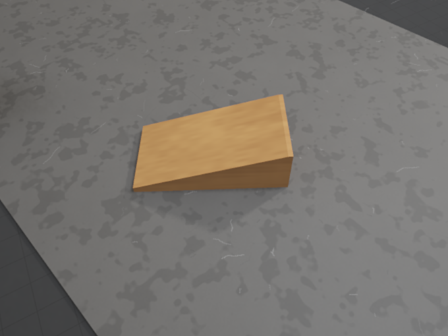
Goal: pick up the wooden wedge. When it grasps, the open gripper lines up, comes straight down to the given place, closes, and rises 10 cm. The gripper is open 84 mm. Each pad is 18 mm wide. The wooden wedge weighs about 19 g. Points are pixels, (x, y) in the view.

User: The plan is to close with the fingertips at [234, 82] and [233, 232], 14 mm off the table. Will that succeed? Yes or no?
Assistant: Yes
